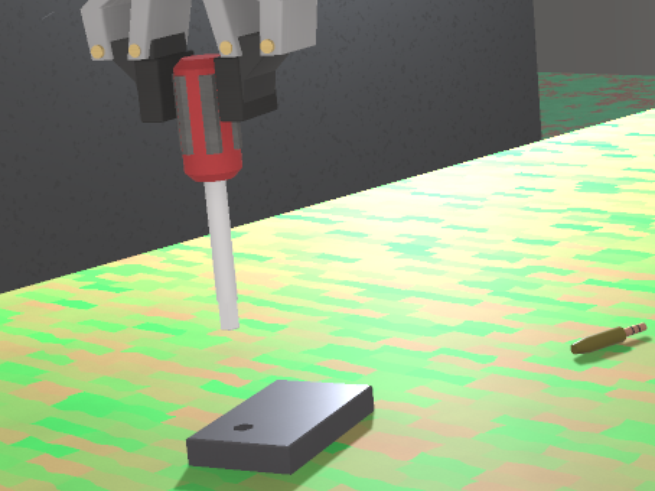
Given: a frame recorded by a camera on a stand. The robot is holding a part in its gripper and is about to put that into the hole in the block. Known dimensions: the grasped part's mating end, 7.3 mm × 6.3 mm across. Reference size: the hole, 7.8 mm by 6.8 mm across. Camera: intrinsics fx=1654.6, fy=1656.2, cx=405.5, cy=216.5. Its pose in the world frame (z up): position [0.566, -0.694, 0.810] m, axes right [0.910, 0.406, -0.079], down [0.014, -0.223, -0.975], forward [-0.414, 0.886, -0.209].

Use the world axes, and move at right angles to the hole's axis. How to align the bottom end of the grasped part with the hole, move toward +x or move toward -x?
+x
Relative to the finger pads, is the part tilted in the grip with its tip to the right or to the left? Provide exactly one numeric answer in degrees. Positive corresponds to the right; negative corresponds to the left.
0.0
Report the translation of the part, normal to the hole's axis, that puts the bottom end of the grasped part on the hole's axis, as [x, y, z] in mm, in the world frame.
[1.6, -1.0, 0.0]
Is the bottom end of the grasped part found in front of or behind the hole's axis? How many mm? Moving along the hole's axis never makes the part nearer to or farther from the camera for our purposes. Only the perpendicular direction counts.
1.7 mm behind
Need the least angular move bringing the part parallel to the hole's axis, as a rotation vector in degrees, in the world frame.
[0, 0, 0]
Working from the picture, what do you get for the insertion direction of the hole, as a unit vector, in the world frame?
[0.00, 0.00, -1.00]
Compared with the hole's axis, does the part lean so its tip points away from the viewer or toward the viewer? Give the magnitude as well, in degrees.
0.0 deg
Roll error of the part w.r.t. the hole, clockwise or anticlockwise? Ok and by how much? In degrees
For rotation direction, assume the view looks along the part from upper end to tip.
Hard to tell from this view: probably between 23.0 deg clockwise and 9.0 deg anticlockwise. I'd look again from closer, or from another side.
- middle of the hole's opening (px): (243, 427)
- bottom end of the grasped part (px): (230, 328)
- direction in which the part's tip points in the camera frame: [0.08, 0.97, 0.21]
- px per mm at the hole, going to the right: 2.9
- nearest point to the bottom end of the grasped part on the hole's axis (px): (232, 329)
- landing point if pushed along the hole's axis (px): (240, 426)
